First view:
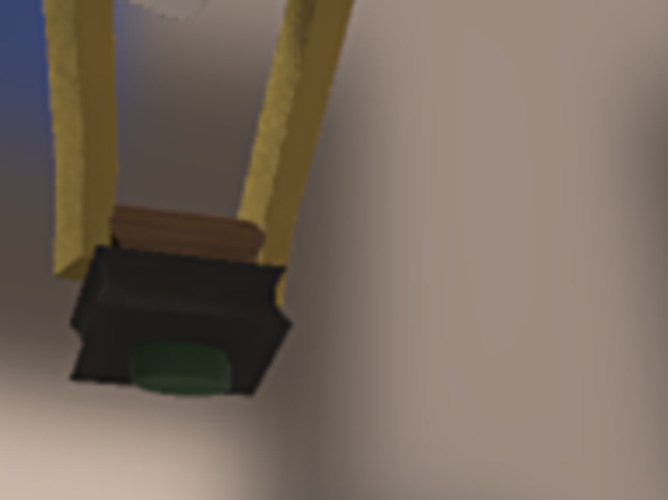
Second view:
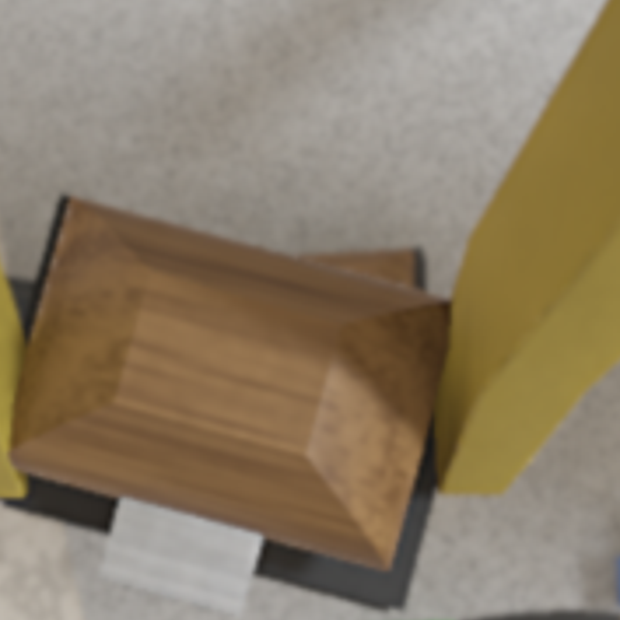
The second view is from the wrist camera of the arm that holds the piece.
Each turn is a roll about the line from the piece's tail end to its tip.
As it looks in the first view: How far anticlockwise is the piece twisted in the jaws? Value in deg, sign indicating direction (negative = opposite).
+16

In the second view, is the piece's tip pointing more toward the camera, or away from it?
away

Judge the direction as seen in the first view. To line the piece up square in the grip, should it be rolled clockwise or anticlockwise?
clockwise

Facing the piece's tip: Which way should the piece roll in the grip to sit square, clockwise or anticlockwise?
clockwise
